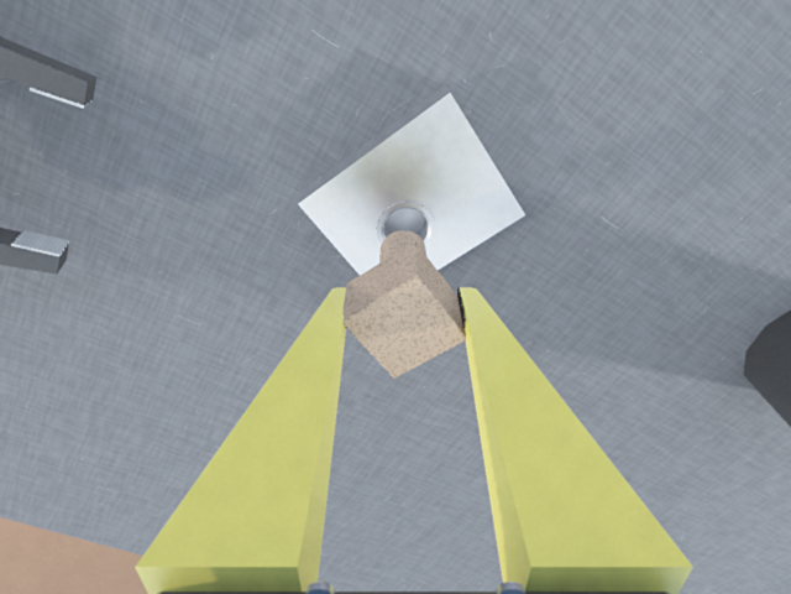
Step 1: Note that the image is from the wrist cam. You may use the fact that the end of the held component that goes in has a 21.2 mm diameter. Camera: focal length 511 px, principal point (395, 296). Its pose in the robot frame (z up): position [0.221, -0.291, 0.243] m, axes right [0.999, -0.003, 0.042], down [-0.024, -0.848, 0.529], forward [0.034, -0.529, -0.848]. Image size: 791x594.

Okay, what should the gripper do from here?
Swing the held component's tail end 2 deg right, pivoting on its tip. Move the held component 3 mm right and 4 mm towards the camera. Then push it straight in.

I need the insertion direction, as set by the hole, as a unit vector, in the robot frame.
[0.00, 0.00, -1.00]

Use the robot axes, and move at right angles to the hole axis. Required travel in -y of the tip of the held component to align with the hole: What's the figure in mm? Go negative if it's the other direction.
-4

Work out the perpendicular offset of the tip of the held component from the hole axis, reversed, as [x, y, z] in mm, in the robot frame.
[2.3, 4.4, 0.0]

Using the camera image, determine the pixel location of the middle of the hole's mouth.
(406, 230)

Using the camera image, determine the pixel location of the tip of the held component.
(403, 251)

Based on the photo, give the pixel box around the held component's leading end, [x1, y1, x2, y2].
[380, 230, 426, 271]

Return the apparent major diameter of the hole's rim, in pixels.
45 px

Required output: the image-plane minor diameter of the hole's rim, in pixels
41 px

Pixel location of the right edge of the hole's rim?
(428, 227)

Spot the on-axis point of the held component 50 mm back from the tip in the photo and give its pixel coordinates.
(404, 313)

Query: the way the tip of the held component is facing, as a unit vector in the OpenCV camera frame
[0.00, -0.54, 0.84]

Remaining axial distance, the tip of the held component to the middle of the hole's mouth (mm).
13 mm

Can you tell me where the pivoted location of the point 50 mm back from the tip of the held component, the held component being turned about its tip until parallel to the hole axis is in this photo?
(410, 311)

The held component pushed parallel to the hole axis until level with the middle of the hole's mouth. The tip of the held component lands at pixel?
(401, 238)

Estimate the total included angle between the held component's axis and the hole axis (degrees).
3 deg
